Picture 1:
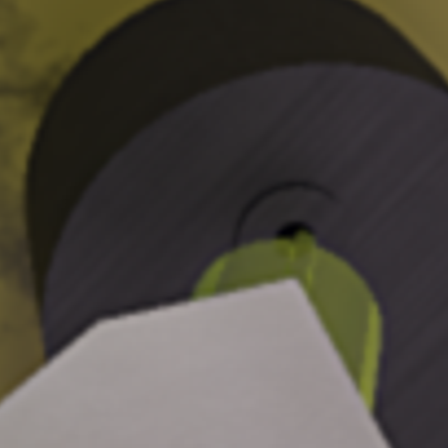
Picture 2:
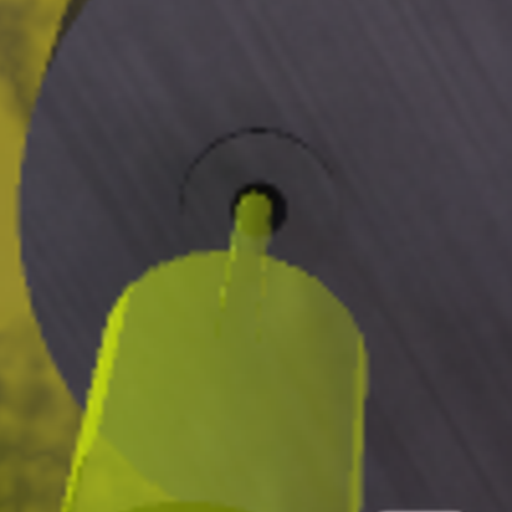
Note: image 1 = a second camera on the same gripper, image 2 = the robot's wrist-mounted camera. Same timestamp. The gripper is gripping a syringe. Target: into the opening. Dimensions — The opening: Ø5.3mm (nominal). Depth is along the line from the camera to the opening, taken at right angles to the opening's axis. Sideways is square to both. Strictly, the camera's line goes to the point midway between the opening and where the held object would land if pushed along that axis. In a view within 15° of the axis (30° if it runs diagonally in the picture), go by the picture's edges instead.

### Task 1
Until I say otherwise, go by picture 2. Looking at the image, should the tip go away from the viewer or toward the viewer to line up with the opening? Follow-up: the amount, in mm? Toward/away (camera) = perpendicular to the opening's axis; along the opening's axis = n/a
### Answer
1 mm away
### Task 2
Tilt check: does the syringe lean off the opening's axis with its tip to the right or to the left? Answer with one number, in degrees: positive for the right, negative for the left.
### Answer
+11
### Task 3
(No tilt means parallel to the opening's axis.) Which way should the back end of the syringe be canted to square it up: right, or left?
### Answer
It should be canted right.
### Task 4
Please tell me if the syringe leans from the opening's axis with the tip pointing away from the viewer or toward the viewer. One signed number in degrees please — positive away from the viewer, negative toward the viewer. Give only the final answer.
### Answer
-17
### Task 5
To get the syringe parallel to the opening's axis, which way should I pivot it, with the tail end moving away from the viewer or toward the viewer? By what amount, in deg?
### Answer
17 deg toward
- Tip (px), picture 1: (305, 243)
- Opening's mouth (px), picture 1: (294, 240)
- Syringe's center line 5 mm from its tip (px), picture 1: (301, 260)
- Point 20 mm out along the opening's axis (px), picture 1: (334, 317)
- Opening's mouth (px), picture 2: (259, 209)
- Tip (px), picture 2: (255, 206)
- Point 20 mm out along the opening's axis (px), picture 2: (272, 272)
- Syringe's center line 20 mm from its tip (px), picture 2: (236, 338)
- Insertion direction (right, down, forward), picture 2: [0.00, -0.20, 0.98]
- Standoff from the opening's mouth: 3 mm
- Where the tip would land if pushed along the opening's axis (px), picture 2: (253, 199)
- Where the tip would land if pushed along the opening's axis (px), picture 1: (300, 234)
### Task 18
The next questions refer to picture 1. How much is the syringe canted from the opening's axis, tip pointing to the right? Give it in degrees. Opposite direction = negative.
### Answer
+17
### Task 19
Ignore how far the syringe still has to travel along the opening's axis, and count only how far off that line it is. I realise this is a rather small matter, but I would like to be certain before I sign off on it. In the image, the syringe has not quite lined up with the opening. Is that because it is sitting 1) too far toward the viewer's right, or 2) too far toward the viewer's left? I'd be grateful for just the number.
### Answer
1
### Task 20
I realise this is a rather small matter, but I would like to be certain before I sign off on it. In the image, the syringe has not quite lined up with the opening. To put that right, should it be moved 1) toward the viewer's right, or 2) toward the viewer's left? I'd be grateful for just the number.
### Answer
2
